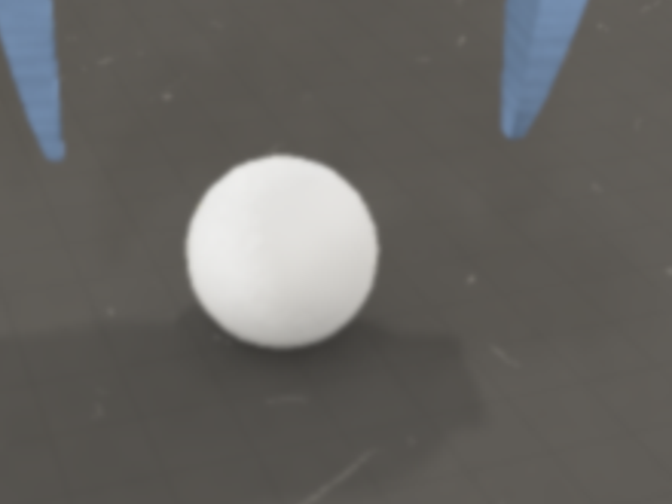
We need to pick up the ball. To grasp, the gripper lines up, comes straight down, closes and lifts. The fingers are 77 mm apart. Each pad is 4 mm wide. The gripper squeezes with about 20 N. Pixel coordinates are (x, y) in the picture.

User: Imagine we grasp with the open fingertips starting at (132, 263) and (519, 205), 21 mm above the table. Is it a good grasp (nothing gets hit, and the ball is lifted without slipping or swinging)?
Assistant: Yes
